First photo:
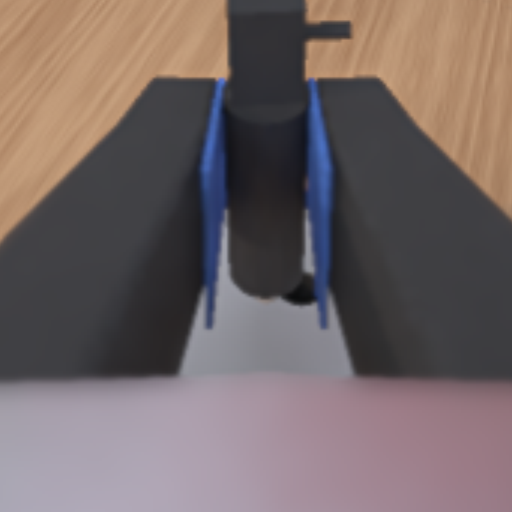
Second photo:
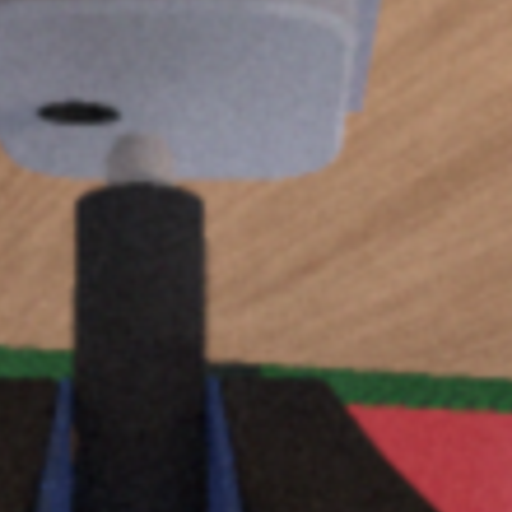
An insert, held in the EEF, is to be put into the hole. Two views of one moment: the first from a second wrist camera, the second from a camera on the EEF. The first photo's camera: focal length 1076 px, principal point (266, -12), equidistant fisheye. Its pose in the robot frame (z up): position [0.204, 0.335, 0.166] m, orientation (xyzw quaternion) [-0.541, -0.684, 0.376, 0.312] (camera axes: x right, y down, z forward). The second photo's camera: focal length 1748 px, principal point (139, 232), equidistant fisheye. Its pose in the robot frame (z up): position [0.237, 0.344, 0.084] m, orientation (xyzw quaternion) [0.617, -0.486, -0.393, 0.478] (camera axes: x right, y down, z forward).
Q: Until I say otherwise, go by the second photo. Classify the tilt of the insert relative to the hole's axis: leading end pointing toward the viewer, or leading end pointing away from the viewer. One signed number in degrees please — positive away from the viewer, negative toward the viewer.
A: 6

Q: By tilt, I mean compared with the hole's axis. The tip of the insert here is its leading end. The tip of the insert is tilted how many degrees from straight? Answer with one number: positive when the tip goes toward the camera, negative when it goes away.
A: -6°

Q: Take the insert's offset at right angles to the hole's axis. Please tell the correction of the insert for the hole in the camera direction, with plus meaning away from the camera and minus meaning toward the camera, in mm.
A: +4.6 mm

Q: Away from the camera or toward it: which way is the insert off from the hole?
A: toward
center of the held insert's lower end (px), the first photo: (266, 292)
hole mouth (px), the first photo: (301, 288)
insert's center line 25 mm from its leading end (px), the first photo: (266, 186)
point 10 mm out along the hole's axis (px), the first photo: (303, 245)
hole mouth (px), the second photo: (78, 114)
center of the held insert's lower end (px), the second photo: (139, 141)
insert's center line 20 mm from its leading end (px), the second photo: (139, 359)
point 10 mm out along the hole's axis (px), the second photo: (75, 219)
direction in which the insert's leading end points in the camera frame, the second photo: [0.00, -0.94, 0.34]
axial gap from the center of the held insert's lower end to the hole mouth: 3.8 mm
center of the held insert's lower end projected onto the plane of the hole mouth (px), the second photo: (140, 100)
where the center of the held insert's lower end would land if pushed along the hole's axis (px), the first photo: (265, 308)

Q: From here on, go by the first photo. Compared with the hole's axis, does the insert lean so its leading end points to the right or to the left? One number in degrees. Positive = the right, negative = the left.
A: 1

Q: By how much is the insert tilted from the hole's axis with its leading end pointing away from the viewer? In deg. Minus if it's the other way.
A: 6

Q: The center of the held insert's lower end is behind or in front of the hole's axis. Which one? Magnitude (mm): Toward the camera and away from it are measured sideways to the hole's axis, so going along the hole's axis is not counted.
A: in front, 4.7 mm

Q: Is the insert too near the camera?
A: Yes
